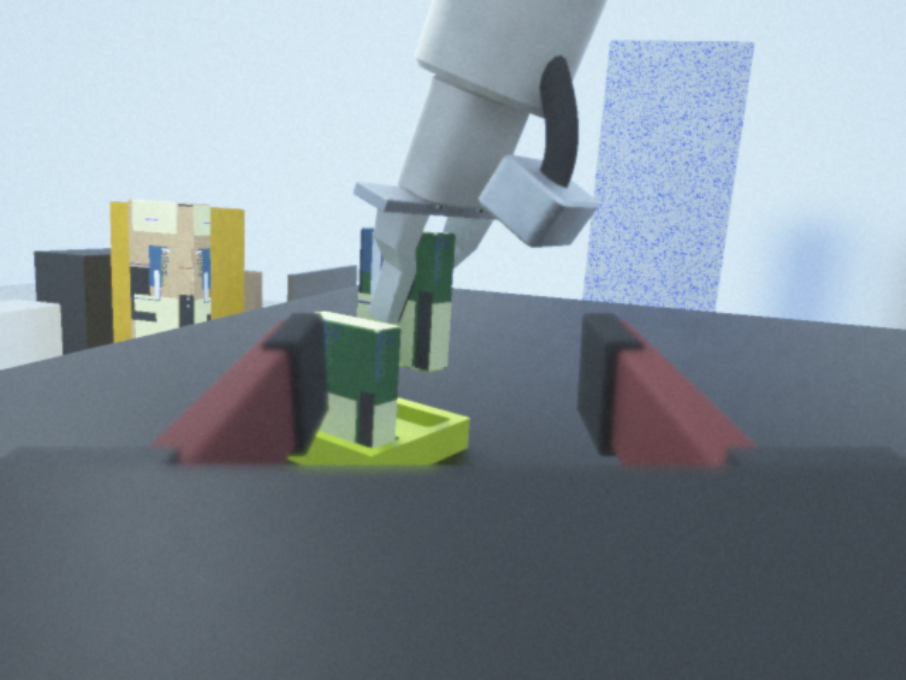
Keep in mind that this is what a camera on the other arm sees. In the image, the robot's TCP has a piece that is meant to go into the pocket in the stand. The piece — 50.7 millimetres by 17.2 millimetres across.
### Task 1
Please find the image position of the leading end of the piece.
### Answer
(400, 361)
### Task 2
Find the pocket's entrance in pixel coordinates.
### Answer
(400, 411)
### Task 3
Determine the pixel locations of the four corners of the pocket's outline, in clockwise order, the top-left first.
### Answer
(350, 404), (376, 396), (453, 419), (428, 428)
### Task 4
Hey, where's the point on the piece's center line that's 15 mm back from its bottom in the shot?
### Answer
(402, 334)
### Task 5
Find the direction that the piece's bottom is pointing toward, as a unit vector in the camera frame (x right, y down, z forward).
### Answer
[-0.06, 0.98, 0.18]
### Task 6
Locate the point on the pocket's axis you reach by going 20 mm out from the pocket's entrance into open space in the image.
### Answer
(402, 375)
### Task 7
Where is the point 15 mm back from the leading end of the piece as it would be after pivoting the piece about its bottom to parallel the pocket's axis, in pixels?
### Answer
(402, 334)
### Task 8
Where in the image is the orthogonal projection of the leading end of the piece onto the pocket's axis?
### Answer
(403, 362)
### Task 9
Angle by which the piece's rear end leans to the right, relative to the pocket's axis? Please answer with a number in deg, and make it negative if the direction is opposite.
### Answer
0
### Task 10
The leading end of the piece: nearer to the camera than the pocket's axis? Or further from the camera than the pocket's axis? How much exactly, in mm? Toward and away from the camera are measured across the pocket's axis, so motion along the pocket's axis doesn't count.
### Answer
Can't tell exactly from this view: probably between 5.0 mm nearer and 6.0 mm further. I'd look again from closer, or from another side.
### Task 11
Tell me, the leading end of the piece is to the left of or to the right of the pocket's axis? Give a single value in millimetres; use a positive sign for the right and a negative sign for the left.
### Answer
-1.4
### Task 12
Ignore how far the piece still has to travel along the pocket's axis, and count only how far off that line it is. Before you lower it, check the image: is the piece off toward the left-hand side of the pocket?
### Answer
Yes
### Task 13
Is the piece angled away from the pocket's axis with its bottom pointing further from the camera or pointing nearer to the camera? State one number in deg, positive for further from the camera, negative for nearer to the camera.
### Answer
0
